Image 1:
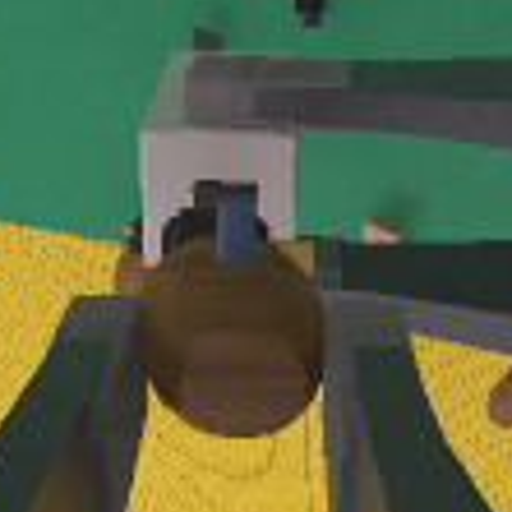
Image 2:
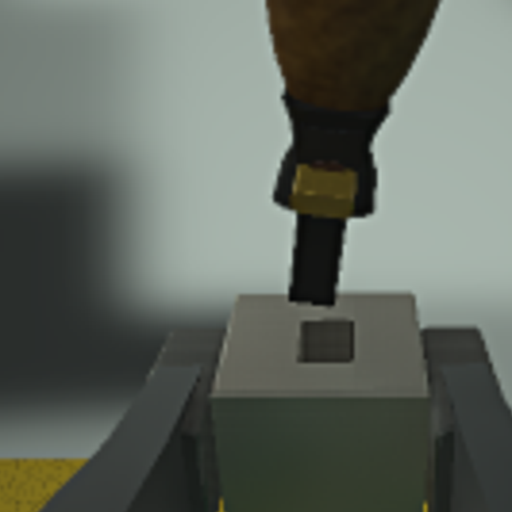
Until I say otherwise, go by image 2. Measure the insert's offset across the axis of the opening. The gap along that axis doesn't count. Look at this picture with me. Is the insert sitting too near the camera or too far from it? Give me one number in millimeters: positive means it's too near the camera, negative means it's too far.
-2.6 mm
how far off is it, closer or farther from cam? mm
farther, 2.6 mm
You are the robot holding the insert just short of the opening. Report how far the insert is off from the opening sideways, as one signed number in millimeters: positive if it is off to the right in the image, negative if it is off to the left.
-1.6 mm
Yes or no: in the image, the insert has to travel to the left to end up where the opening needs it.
No
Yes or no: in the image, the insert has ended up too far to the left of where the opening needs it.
Yes
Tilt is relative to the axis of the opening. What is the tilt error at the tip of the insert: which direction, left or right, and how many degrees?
Left, 7°
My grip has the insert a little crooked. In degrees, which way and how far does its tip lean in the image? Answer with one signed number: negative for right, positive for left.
7°
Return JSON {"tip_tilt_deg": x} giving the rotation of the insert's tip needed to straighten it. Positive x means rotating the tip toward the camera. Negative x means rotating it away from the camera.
{"tip_tilt_deg": 7}
